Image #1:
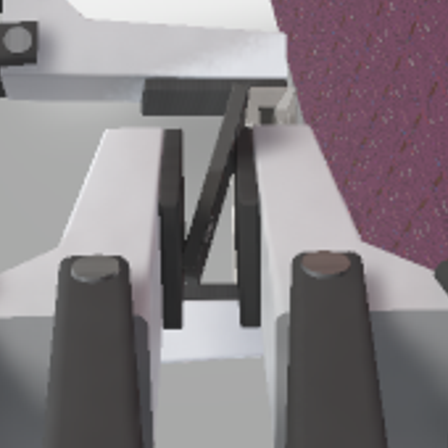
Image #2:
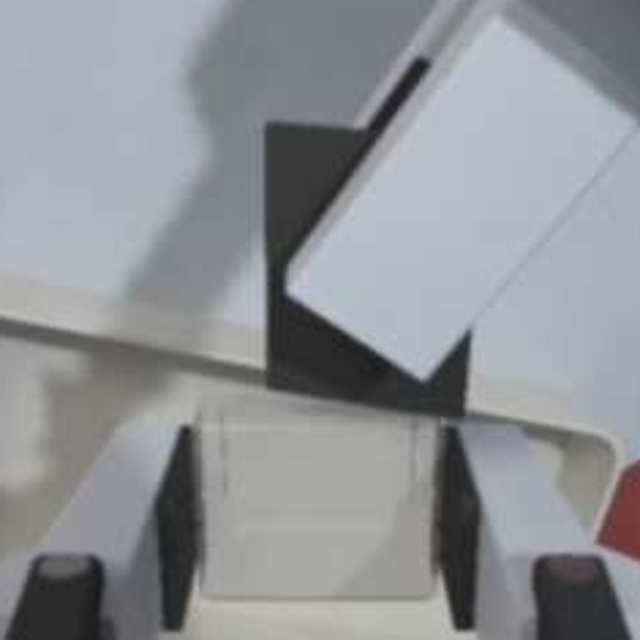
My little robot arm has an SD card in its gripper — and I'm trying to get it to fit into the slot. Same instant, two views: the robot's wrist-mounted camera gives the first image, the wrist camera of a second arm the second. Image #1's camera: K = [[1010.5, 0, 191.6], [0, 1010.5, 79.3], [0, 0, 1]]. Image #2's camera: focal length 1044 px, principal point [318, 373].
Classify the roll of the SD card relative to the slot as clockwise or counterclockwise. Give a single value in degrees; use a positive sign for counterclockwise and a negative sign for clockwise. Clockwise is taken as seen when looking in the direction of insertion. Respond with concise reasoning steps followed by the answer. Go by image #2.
Across its leading end, its midline runs from [268, 387] to [464, 418]
Matched to the slot, that would run from [262, 401] to [464, 403]
So it's rolled about 18° clockwise
=> -18
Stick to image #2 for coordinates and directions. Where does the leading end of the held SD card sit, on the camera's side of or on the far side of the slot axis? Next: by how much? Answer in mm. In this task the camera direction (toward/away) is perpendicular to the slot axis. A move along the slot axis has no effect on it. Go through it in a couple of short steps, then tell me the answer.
Leading end at [363, 402], slot at [318, 410]
Gap along the axis ≈ 5.3 mm
Pushed straight in, it lands at [363, 442]
Its miss has a component of 32.1 px towards the camera
Scale that way ≈ 3.49 px/mm
Offset = 32.1 / 3.49 = 9.2 mm
=> Camera's side, 9.2 mm
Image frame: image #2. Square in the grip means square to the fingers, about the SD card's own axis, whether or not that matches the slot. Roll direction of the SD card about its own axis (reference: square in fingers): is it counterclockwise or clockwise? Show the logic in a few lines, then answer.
Across its leading end, its midline runs from [268, 387] to [464, 418]
Square in the fingers, that would run from [262, 401] to [464, 403]
So it's rolled about 18° clockwise
=> Clockwise
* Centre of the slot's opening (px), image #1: [270, 181]
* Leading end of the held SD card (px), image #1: [214, 210]
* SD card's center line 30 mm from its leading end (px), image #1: [215, 176]
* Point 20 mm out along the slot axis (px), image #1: [283, 155]
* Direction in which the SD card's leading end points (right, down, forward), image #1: [0.02, 0.26, 0.96]
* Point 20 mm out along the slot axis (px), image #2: [318, 260]
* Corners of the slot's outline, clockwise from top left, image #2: [222, 405], [413, 405], [415, 414], [220, 414]
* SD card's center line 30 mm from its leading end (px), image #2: [373, 149]
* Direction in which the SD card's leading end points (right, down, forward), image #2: [-0.02, 0.91, 0.42]
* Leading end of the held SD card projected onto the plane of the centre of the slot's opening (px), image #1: [213, 215]
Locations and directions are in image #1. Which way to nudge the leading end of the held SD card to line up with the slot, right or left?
Right
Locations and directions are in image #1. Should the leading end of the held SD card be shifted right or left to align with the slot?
Right
